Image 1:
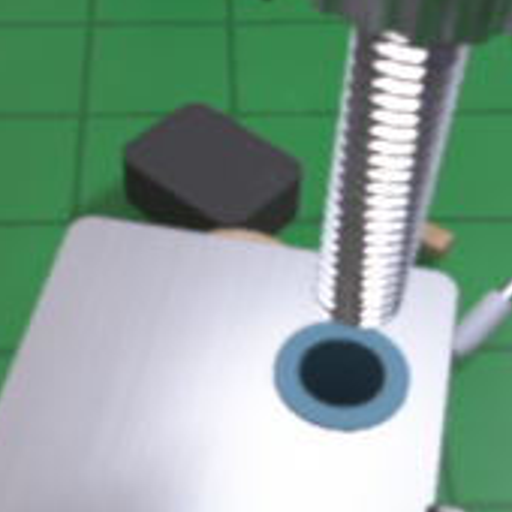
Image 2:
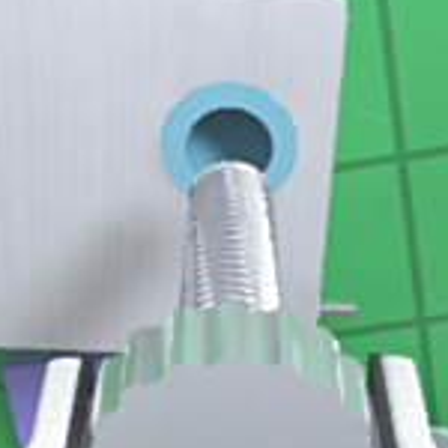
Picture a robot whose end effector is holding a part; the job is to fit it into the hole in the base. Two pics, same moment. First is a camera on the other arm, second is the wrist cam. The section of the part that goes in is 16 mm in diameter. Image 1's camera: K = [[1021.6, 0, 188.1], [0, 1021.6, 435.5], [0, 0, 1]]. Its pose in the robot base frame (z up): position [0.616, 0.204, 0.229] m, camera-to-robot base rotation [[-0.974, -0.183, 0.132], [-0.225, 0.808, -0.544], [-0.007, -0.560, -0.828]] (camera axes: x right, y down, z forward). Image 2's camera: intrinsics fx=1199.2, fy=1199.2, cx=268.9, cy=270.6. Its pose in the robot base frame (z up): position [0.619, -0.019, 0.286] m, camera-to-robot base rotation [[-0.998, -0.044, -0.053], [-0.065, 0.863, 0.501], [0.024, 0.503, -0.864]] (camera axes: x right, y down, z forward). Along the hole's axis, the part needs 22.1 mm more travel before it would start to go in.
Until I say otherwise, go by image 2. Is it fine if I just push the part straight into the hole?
Yes. It's lined up and straight, so push it straight in.
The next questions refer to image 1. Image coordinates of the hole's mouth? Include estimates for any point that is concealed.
(341, 372)
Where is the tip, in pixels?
(358, 296)
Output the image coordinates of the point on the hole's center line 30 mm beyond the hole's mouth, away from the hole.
(362, 265)
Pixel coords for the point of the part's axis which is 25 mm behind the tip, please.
(379, 190)
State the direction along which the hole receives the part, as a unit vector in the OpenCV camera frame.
[0.01, 0.56, 0.83]
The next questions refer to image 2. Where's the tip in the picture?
(230, 199)
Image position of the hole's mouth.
(229, 148)
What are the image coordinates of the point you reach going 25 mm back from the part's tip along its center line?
(230, 270)
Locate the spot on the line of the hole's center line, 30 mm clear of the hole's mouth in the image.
(228, 219)
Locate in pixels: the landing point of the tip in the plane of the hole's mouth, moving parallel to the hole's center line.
(231, 148)
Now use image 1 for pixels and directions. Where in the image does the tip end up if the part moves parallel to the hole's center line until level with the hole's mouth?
(343, 373)
